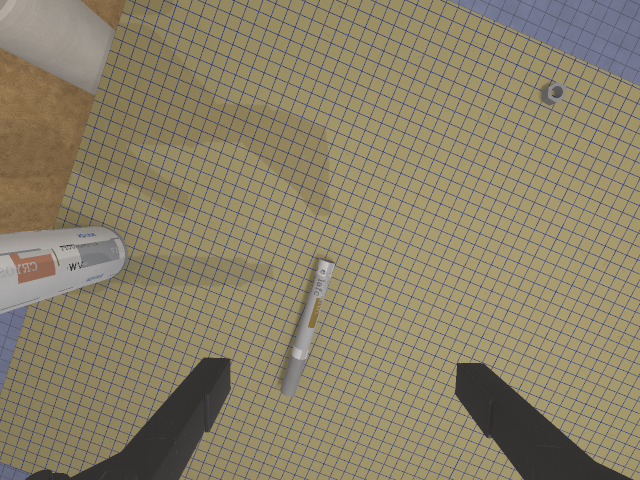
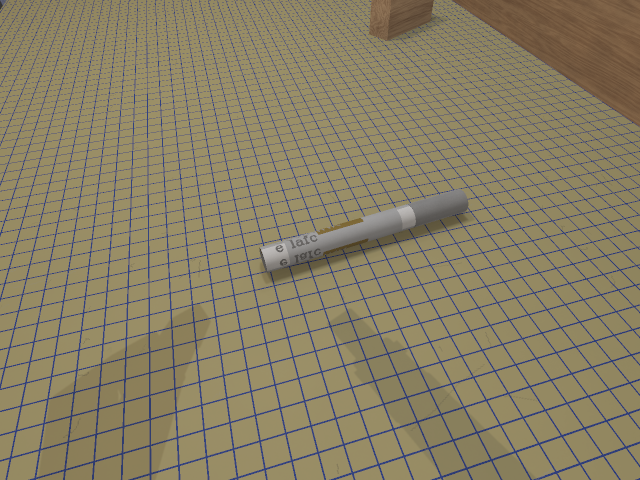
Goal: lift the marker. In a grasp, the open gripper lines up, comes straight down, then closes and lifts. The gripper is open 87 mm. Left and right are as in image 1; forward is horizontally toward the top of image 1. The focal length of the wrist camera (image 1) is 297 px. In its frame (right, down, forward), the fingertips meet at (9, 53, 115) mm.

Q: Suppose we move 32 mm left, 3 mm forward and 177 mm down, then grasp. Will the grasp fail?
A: No
